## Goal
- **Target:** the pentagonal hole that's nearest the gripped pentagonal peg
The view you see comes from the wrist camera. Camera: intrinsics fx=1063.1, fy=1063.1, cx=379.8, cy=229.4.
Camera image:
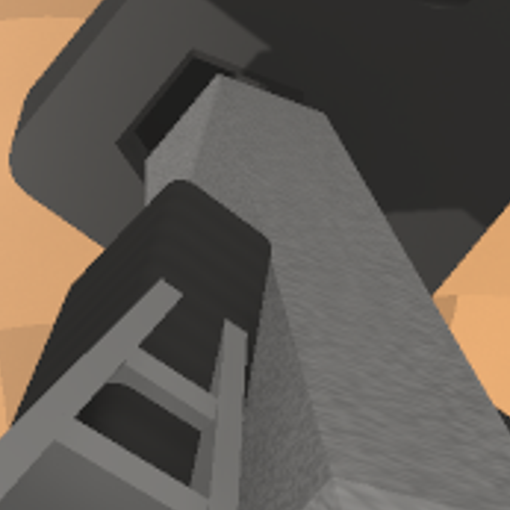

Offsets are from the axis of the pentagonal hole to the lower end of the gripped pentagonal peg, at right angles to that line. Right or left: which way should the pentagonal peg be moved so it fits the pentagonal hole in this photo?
left

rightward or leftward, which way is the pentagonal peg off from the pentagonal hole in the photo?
rightward

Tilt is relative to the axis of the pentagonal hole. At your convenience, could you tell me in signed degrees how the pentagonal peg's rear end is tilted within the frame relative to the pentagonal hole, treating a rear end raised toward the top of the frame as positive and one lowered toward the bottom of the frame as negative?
-6°

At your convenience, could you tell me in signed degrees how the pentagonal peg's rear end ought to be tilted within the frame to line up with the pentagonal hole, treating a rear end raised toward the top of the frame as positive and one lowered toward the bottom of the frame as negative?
+6°

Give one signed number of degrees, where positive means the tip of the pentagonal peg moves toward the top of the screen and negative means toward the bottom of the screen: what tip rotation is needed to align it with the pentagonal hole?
-6

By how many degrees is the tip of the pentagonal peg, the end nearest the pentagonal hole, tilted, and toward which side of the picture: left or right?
3° to the right

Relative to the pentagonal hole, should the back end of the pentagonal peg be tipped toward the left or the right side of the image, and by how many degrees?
Toward the right side, 3 degrees

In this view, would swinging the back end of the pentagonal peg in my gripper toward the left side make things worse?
Yes
